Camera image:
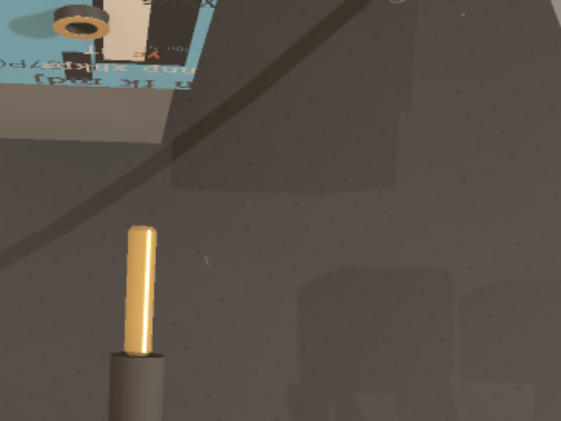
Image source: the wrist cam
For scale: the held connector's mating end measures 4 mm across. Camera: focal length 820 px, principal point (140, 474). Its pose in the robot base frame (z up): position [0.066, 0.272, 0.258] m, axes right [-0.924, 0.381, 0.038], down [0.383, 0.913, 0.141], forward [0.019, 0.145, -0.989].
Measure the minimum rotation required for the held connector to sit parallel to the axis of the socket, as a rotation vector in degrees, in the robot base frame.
[6, -3, 1]

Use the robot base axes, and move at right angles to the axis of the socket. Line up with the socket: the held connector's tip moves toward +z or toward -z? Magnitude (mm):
+z, 4.3 mm

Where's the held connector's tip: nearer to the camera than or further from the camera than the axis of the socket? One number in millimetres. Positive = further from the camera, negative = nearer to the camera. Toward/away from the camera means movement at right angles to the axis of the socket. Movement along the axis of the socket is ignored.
4.3

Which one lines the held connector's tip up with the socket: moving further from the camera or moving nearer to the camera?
nearer

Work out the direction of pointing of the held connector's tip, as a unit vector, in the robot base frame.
[-0.41, -0.90, 0.11]

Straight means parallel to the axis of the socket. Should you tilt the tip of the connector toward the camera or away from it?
away

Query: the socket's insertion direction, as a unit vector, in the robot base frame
[-0.40, -0.92, 0.00]

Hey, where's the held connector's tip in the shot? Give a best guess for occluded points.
(142, 226)

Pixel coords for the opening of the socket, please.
(81, 28)

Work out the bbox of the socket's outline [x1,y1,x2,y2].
[64, 21, 97, 34]

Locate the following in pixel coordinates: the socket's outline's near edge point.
(80, 21)

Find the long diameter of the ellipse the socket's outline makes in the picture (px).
33 px

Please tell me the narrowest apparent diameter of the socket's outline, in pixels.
13 px

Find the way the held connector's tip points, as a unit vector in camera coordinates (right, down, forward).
[0.04, -0.97, -0.25]

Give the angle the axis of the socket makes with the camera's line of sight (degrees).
70°

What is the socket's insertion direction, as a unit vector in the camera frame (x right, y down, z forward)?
[0.02, -0.99, -0.14]

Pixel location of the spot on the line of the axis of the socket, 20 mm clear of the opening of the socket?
(79, 186)

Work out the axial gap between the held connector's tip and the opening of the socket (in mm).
24.3 mm

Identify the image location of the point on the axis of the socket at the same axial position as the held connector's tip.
(79, 219)

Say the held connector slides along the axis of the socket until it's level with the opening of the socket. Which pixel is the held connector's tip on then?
(146, 43)

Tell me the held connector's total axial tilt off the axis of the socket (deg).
7°
